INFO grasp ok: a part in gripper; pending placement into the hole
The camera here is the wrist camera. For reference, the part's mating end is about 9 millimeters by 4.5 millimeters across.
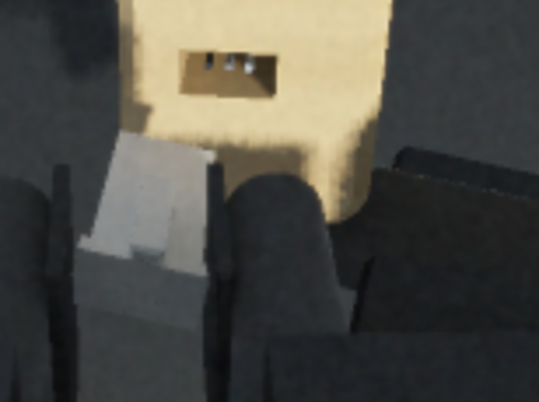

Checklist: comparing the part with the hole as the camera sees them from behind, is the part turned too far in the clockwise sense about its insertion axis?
Yes
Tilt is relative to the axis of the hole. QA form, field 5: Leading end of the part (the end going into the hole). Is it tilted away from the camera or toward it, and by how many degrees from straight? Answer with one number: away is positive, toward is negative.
9°
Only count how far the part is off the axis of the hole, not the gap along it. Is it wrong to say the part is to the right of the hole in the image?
Yes
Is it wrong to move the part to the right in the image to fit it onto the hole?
No
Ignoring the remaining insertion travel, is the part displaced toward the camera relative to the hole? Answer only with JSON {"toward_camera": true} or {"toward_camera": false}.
{"toward_camera": false}
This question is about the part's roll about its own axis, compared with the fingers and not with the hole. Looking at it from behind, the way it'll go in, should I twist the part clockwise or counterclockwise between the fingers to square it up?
counterclockwise
